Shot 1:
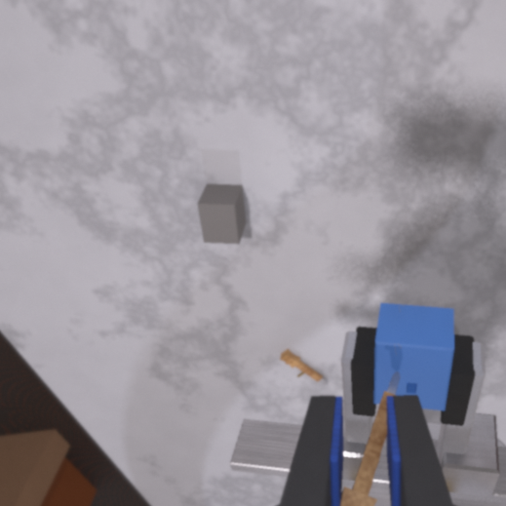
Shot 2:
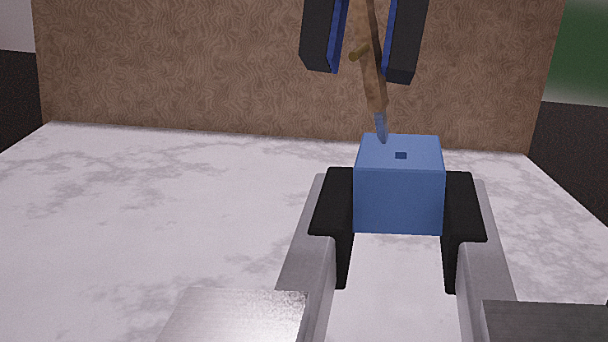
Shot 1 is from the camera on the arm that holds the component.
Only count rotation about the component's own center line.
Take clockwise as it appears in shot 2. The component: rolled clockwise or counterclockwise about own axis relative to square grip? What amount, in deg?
12 deg clockwise

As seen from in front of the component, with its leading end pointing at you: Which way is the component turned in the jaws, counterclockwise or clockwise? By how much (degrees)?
12 deg counterclockwise

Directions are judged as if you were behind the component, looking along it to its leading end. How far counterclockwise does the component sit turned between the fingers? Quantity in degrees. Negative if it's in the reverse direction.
-12
